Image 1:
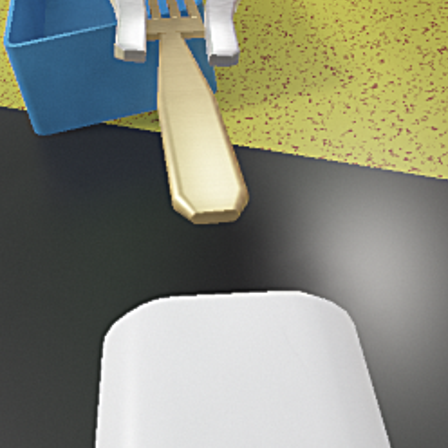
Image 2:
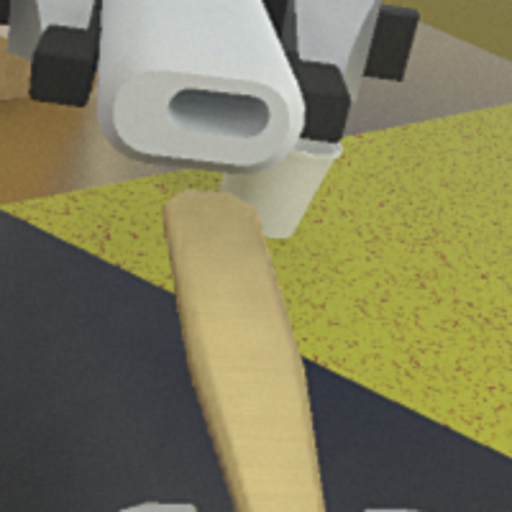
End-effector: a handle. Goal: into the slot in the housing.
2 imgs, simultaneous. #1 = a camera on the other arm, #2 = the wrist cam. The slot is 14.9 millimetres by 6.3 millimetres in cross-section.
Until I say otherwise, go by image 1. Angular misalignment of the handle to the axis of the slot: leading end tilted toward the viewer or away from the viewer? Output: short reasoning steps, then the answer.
Leading end at (215, 216)
50 mm back along its center line: (179, 74)
If it were straight, that would be at (197, 48)
The difference has a component of 23.1 px away from the viewer
At about 3.74 px/mm, that's 23.1 / 3.74 = 6.2 mm
Its back end leans asin(6.2 / 50) = 7° that way, so its leading end points toward the viewer
Answer: toward
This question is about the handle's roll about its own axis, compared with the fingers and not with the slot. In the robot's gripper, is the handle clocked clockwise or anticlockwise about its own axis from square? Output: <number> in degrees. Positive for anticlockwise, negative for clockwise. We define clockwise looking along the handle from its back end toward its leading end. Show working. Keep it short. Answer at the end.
Across its leading end, its midline runs from (191, 218) to (238, 214)
Square in the fingers, that would run from (191, 217) to (238, 216)
So it's rolled about 5° clockwise
Answer: -5
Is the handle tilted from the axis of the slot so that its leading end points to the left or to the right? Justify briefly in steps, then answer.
Leading end at (215, 216)
50 mm back along its center line: (179, 74)
If it were straight, that would be at (197, 48)
The difference has a component of 20.1 px to the left
At about 4.45 px/mm, that's 20.1 / 4.45 = 4.5 mm
Its back end leans asin(4.5 / 50) = 5° that way, so its leading end points to the right
Answer: right
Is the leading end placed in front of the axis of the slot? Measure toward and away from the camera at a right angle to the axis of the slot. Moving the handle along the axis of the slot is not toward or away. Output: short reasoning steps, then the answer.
Image 1: leading end at (215, 216), slot at (209, 323)
Image 2: leading end at (205, 198), slot at (218, 113)
Let g be the gap along the axis, d the offset away from image 1's camera, and s the offset to the right in image 1
s ≈ 2.1 mm
In image 1 it looks 14.9 mm out along the axis: 0.81 g - 0.58 d + 0.01 s = 14.9
In image 2 it looks 10.2 mm out along the axis: 0.32 g + 0.85 d - 0.43 s = 10.2
Solving: g = 21.8 mm, d = 4.8 mm
Answer: no
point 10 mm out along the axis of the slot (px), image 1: (204, 257)
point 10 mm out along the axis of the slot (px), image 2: (224, 136)
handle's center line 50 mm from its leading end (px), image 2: (267, 458)
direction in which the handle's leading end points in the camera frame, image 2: [-0.04, -0.65, 0.76]
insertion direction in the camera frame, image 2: [0.03, -0.53, 0.85]
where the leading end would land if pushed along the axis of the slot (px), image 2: (196, 141)
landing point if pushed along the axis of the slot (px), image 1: (228, 345)
